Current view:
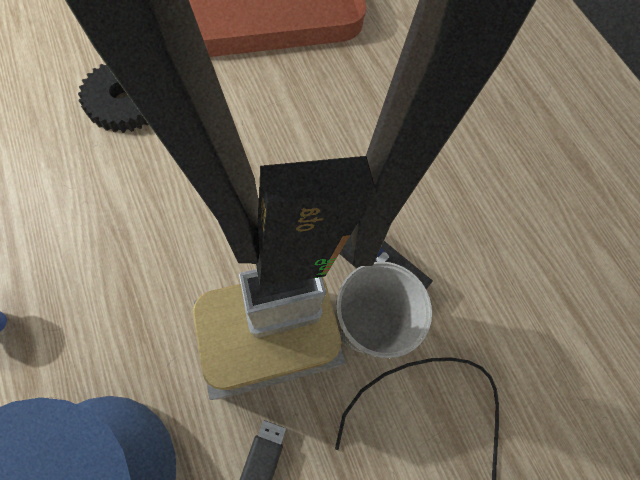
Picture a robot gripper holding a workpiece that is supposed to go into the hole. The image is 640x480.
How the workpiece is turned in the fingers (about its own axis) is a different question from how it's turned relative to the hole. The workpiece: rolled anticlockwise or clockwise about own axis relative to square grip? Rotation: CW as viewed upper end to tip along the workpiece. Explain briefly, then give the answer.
Across its tip, its midline runs from (257, 274) to (322, 264)
Square in the fingers, that would run from (257, 267) to (323, 271)
So it's rolled about 12° anticlockwise
So: Anticlockwise

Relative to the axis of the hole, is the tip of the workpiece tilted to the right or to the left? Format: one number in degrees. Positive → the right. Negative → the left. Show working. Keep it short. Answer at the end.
Tip at (290, 269)
50 mm back along its center line: (309, 209)
If it were straight, that would be at (294, 211)
The difference has a component of 15.1 px to the right
At about 4.09 px/mm, that's 15.1 / 4.09 = 3.7 mm
Its upper end leans asin(3.7 / 50) = 4° that way, so its tip points to the left
So: -4

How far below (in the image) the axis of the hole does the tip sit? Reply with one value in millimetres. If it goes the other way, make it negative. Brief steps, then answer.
Tip at (290, 269), hole at (282, 283)
Gap along the axis ≈ 10.6 mm
Pushed straight in, it lands at (290, 277)
Its miss has a component of 6.5 px toward the top of the picture
Scale that way ≈ 2.57 px/mm
Offset = 6.5 / 2.57 = 2.5 mm
So: -2.5

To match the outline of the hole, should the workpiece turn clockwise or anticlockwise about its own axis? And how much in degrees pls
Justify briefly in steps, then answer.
Across its tip, its midline runs from (257, 274) to (322, 264)
Matched to the hole, that would run from (257, 276) to (322, 262)
So it's rolled about 3° clockwise
So: 3° anticlockwise

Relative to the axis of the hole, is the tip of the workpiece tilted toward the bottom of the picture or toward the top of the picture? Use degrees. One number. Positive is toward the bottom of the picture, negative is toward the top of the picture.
1

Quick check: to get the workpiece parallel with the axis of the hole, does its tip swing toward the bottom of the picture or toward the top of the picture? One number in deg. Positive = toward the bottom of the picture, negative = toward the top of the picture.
-1
